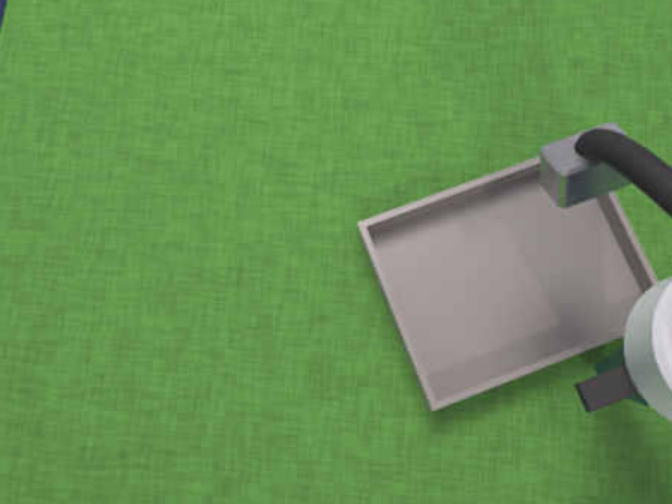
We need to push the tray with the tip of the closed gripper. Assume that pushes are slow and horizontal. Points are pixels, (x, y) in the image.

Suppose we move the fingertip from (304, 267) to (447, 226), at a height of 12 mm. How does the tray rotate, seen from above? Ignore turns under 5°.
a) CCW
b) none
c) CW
c
